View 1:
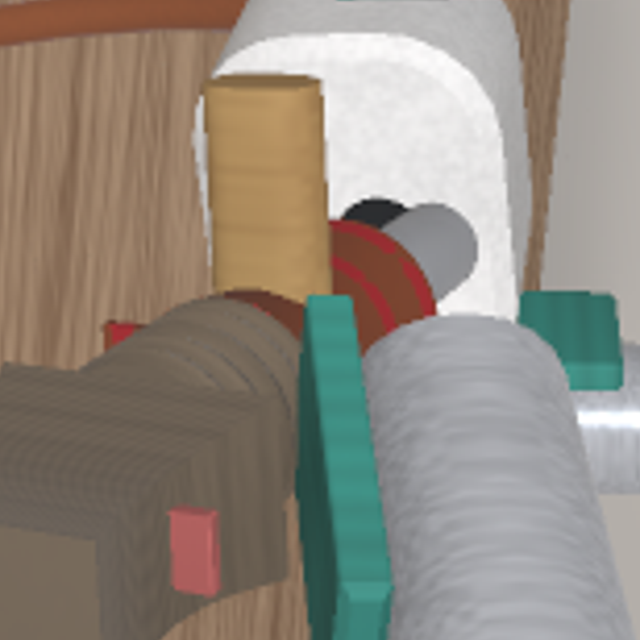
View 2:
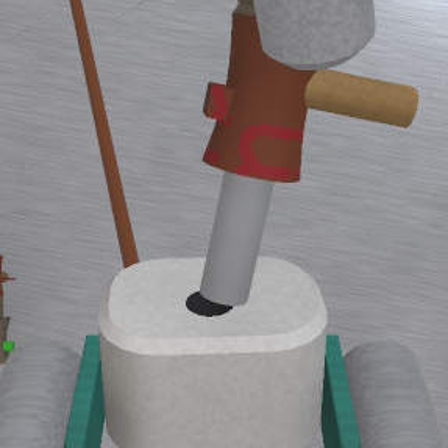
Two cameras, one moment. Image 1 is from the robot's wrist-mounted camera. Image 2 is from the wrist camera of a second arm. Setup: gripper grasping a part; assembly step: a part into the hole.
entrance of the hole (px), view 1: [380, 238]
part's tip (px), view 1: [437, 244]
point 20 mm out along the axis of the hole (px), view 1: [334, 405]
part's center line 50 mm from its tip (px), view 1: [32, 550]
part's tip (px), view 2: [223, 296]
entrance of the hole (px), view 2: [209, 302]
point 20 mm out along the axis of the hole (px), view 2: [208, 145]
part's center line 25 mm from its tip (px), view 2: [271, 75]
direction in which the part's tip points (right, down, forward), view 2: [-0.20, 0.96, 0.18]
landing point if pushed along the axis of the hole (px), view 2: [223, 322]
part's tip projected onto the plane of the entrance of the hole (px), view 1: [443, 219]
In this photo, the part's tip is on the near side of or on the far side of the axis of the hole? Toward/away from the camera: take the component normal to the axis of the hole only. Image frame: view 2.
near side
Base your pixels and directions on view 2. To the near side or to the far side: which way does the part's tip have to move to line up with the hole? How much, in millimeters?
far side, 4.1 mm
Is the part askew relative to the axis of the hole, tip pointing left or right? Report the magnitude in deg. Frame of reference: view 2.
left, 12 degrees
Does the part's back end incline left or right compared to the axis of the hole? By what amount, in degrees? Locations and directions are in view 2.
right, 12 degrees
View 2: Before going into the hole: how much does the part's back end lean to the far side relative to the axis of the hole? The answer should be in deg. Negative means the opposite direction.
14
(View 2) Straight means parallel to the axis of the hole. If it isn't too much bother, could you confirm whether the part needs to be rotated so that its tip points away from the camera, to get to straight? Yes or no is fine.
Yes
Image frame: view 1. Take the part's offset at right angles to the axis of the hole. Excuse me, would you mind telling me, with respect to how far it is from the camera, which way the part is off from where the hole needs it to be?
Too near the camera
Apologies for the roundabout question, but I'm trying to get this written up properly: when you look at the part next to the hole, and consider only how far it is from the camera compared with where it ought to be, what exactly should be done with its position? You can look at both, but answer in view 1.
Move it farther from the camera
